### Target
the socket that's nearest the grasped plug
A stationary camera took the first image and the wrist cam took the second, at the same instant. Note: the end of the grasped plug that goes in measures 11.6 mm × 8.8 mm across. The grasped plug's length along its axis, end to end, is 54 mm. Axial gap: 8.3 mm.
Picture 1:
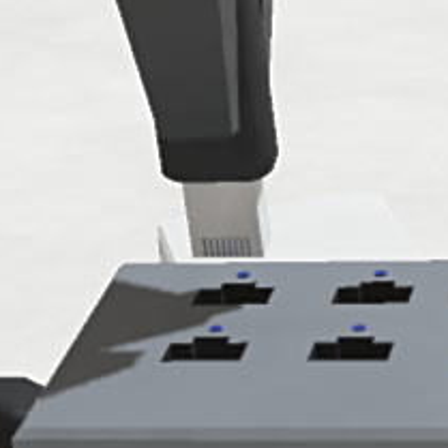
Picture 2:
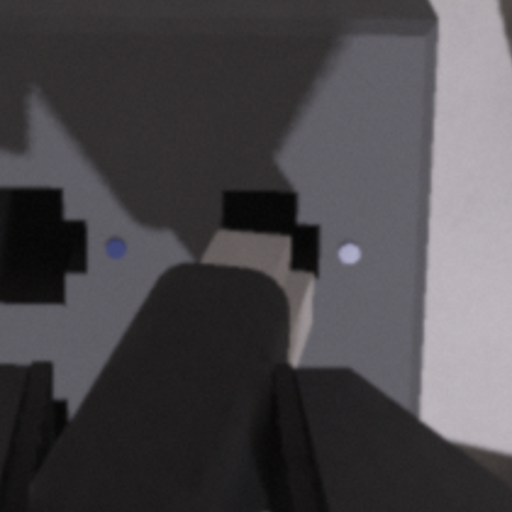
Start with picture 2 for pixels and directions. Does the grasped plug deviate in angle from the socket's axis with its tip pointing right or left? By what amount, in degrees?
10° right
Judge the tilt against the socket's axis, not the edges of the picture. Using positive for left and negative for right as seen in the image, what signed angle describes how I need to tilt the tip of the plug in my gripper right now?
10°
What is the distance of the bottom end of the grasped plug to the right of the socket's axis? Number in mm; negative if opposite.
-0.6
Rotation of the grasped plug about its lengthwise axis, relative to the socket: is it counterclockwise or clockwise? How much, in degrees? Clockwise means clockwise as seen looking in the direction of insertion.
1° clockwise
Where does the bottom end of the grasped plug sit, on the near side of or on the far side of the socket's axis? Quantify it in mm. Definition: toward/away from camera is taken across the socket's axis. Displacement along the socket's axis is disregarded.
0.7 mm to the far side
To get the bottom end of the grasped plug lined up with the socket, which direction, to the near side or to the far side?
Near side
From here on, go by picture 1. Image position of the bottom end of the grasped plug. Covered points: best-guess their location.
(232, 248)
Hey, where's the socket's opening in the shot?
(233, 296)
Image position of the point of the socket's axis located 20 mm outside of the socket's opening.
(222, 176)
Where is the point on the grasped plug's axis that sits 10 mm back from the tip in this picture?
(224, 193)
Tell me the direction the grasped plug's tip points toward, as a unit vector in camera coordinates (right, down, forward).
[0.12, 0.92, 0.37]
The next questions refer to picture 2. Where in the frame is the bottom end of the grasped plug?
(253, 291)
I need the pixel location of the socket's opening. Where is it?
(259, 250)
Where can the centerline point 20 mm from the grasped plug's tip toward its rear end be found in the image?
(207, 390)
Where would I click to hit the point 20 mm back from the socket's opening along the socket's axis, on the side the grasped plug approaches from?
(260, 340)
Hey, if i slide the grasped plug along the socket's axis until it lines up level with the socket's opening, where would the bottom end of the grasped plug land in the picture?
(253, 257)
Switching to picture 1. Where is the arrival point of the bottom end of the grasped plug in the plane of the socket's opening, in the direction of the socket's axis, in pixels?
(236, 297)
